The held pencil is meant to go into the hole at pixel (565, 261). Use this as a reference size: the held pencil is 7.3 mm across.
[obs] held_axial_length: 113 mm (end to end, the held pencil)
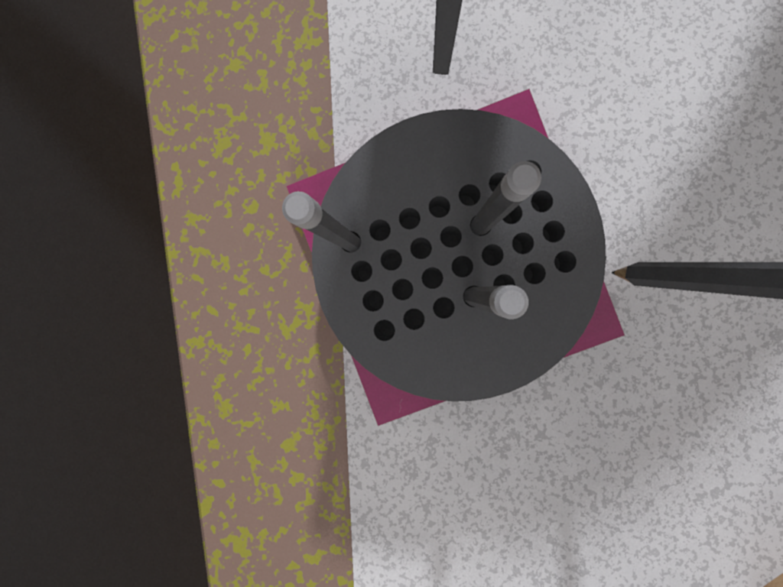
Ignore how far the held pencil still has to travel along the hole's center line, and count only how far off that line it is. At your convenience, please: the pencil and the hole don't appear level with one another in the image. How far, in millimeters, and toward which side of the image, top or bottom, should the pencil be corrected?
Toward the top, 5.9 mm
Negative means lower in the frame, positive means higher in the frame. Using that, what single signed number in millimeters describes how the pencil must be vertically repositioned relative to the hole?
+5.9 mm
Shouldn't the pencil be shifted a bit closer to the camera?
Yes
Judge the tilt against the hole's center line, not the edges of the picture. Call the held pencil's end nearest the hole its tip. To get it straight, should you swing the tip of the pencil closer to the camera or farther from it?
farther
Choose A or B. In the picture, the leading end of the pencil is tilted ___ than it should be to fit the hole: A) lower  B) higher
B
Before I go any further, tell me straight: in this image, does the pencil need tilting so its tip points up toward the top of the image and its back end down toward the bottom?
No
